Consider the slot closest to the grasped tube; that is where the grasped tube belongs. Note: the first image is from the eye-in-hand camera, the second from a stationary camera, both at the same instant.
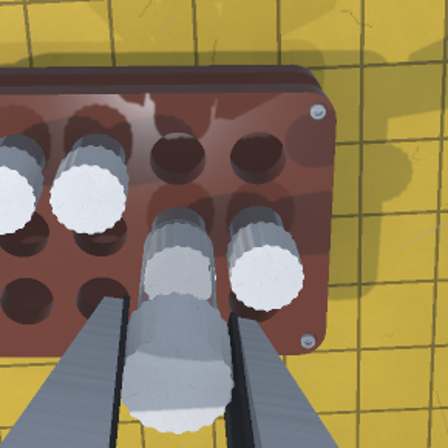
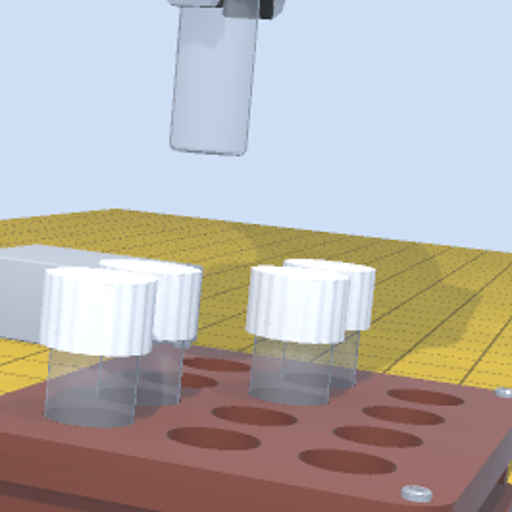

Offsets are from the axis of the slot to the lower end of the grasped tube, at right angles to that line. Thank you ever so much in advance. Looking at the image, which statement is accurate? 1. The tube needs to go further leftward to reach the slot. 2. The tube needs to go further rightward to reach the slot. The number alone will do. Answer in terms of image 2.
1
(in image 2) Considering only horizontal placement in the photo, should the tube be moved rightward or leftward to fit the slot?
It should be moved leftward.
